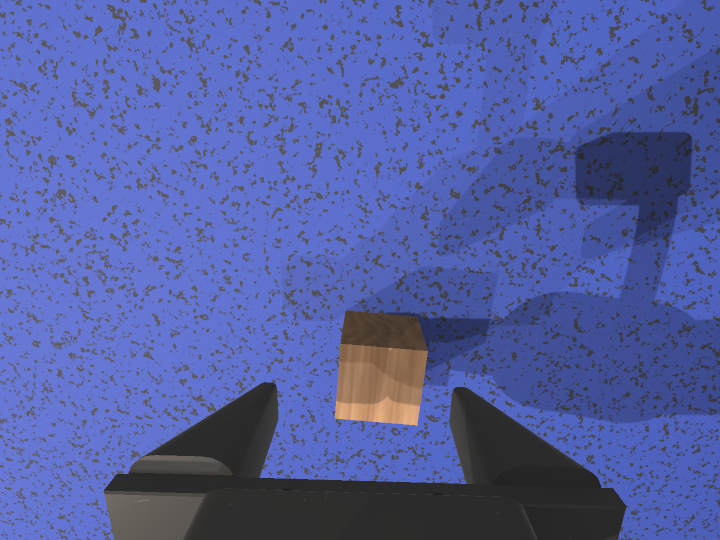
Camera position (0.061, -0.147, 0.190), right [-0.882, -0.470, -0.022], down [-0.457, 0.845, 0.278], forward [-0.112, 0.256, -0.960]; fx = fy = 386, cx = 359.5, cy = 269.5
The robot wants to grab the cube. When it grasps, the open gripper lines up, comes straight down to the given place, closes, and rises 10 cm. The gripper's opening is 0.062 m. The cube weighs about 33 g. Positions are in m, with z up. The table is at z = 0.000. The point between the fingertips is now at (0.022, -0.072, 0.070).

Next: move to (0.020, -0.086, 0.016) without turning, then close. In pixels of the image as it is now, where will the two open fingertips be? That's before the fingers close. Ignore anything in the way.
(319, 316) and (448, 318)

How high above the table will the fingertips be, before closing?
0.016 m

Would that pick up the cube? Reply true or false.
true
